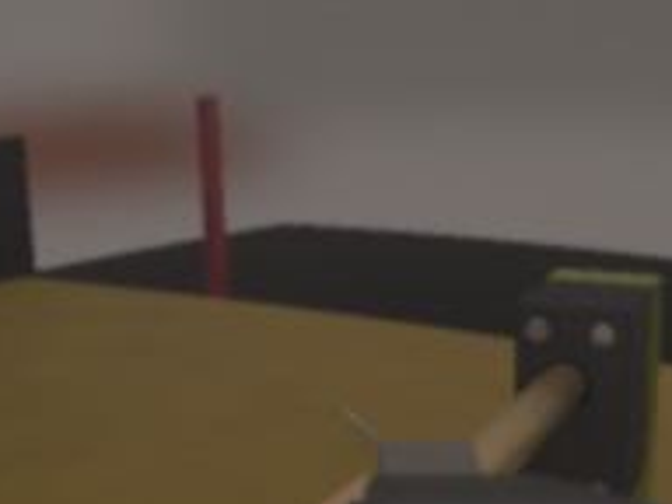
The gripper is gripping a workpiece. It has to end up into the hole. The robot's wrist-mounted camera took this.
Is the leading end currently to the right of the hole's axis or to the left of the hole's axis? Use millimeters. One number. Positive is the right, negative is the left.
0

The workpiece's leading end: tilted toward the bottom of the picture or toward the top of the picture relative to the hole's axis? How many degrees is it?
0°
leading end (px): (563,385)
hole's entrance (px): (566,385)
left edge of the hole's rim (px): (541,382)
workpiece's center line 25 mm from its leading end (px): (532,416)
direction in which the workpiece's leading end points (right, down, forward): [0.40, -0.37, 0.84]
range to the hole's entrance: 25.6 cm
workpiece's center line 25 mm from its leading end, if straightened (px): (534,416)
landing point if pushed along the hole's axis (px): (565,384)
